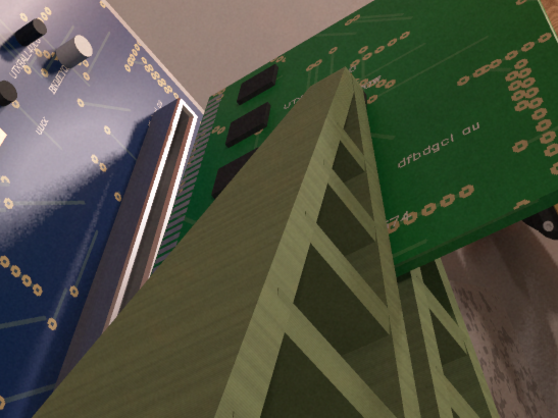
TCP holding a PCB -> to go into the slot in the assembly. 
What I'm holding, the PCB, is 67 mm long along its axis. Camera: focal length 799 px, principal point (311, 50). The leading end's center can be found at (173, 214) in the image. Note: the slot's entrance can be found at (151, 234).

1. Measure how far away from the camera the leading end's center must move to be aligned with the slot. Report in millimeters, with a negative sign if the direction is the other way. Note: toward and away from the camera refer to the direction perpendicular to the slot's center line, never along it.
0.9

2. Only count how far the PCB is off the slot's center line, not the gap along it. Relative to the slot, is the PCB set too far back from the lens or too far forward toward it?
Too far forward toward the lens, 0.9 mm.

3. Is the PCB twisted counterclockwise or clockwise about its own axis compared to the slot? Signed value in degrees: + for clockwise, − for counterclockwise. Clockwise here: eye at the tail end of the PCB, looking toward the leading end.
3

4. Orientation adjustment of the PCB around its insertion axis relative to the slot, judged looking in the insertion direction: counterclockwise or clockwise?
counterclockwise

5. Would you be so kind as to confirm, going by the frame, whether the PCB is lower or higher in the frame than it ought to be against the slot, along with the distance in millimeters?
Higher, 1.2 mm

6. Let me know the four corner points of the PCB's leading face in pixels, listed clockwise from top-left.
(207, 101), (212, 106), (120, 395), (111, 387)

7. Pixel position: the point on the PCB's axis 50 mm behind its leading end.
(438, 71)

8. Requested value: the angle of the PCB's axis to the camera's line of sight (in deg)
58°

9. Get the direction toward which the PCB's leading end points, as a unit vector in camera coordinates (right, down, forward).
[-0.82, 0.48, 0.31]

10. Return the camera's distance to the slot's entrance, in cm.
14.0 cm

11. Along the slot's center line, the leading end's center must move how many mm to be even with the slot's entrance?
6.1 mm

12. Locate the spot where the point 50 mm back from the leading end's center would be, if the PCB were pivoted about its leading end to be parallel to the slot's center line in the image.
(438, 71)

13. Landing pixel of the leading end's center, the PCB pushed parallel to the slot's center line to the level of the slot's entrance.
(145, 229)
